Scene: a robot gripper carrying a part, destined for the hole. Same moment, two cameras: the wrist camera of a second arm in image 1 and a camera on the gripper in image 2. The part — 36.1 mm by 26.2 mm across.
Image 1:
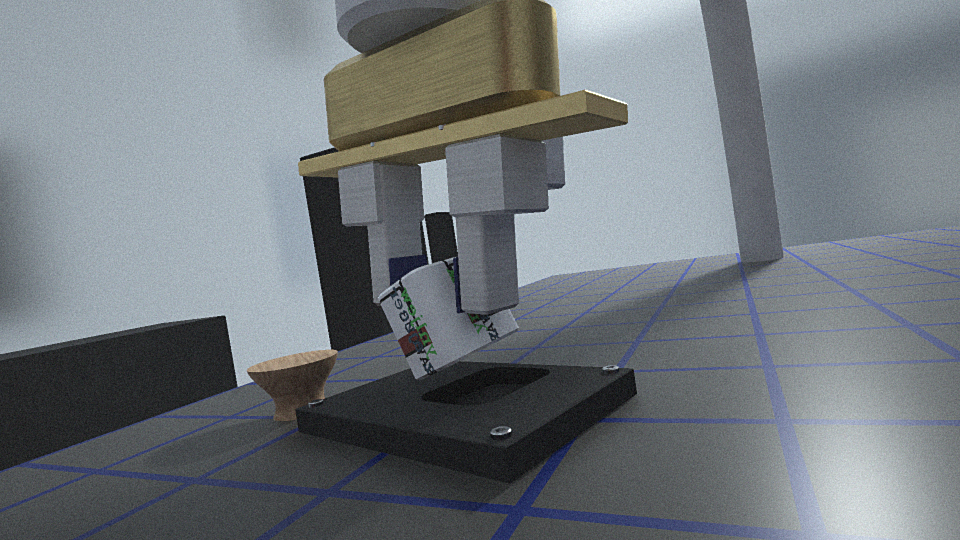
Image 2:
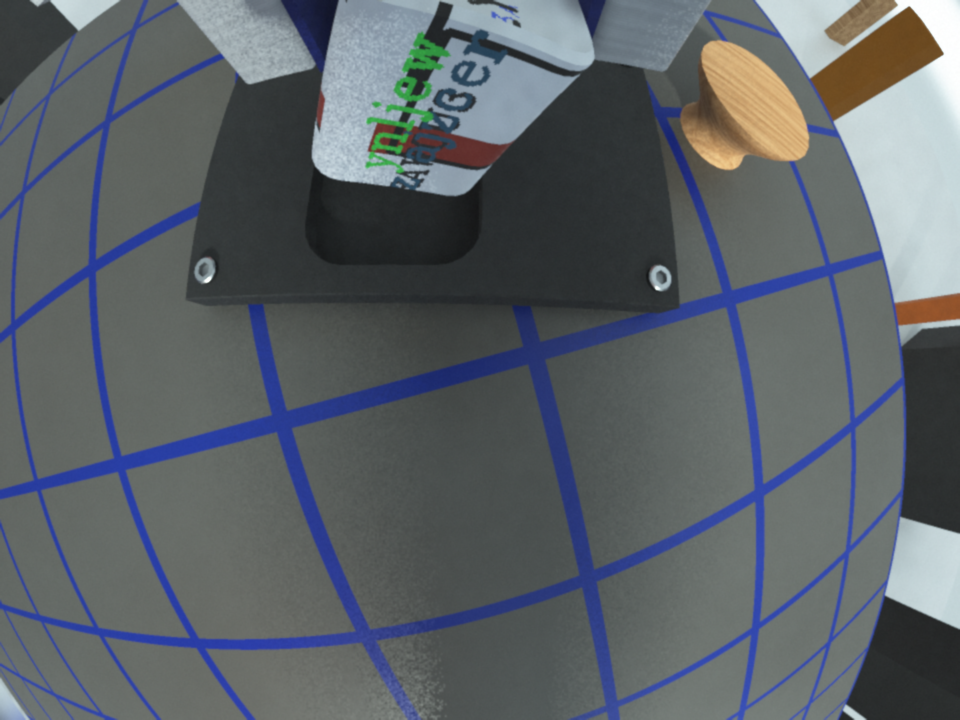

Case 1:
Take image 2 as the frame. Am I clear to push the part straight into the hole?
Not yet. Swing the part's upper end 20 degrees to the left, pivoting on its leading end. Shift the part 4 mm nearer to the camera. Then guide it straight in.

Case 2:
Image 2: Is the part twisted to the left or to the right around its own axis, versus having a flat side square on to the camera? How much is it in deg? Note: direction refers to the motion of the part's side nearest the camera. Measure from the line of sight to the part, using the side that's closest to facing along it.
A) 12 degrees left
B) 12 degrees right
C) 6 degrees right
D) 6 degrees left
B
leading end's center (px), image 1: (470, 355)
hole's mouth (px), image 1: (486, 383)
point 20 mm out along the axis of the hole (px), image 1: (478, 328)
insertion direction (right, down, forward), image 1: [0.15, 0.99, 0.03]
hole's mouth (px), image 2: (396, 159)
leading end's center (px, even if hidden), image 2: (401, 104)
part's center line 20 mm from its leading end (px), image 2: (443, 17)
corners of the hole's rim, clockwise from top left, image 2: (331, 83), (483, 82), (481, 266), (300, 266)
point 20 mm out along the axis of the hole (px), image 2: (384, 94)
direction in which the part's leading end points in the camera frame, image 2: [-0.43, 0.10, 0.90]
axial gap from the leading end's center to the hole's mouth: 12 mm
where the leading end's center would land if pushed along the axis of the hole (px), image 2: (405, 139)
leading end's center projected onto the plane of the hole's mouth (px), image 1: (475, 387)

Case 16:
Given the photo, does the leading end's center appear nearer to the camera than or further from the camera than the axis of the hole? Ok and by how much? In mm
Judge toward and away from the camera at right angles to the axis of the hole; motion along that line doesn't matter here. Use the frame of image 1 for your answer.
nearer, 2 mm

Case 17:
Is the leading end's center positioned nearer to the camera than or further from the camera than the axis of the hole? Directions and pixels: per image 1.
nearer
